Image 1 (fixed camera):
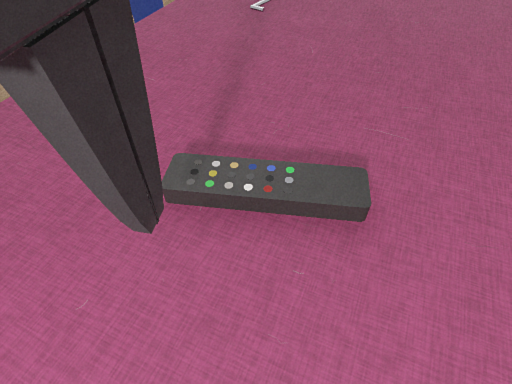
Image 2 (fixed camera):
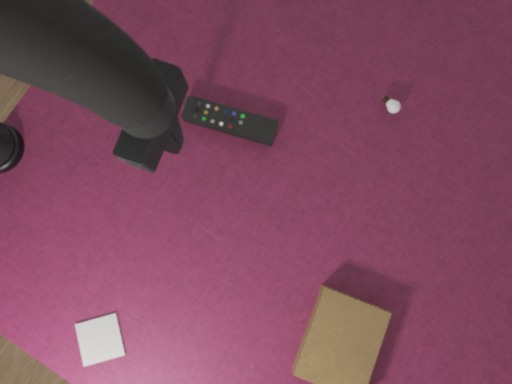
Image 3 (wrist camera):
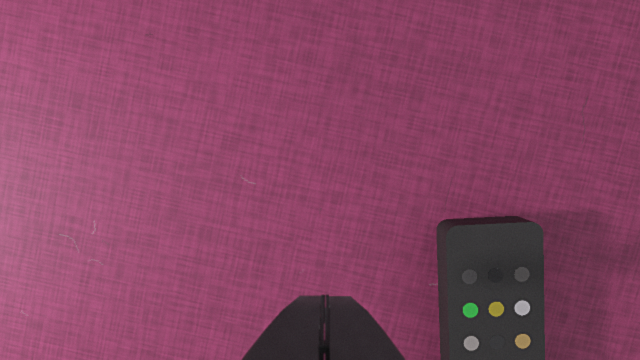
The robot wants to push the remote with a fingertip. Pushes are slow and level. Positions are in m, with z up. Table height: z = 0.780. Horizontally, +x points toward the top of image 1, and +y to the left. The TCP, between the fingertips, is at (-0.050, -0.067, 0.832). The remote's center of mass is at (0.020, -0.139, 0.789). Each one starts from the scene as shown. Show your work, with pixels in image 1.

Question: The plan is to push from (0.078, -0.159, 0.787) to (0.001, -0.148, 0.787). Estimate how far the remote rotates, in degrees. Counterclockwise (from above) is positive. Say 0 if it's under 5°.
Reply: Center of mass: (264, 185)
Path: (284, 143) to (276, 203)
Looking along the push, its line passes 0.012 m left of the center of mass.
Pushing on the left turns it clockwise.
Answer: -30

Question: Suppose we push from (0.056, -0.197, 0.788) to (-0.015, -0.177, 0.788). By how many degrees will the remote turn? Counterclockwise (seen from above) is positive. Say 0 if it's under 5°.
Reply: Center of mass: (264, 185)
Path: (327, 156) to (314, 217)
Looking along the push, its line passes 0.046 m left of the center of mass.
Pushing on the left turns it clockwise.
Answer: -36

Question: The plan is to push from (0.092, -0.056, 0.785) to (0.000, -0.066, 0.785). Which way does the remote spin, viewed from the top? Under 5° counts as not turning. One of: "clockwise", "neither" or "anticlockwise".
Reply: Center of mass: (264, 185)
Path: (181, 137) to (176, 207)
Looking along the push, its line passes 0.074 m right of the center of mass.
Pushing on the right turns it counterclockwise.
Answer: anticlockwise

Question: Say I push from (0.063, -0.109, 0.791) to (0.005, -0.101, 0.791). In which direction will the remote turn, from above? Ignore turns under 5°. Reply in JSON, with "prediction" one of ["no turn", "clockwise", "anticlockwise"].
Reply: Center of mass: (264, 185)
Path: (231, 150) to (218, 197)
Looking along the push, its line passes 0.036 m right of the center of mass.
Pushing on the right turns it counterclockwise.
Answer: {"prediction": "anticlockwise"}

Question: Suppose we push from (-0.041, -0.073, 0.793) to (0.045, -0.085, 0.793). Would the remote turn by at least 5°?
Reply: Center of mass: (264, 185)
Path: (174, 243) to (203, 162)
Looking along the push, its line passes 0.057 m left of the center of mass.
Pushing on the left turns it clockwise.
Answer: Yes.
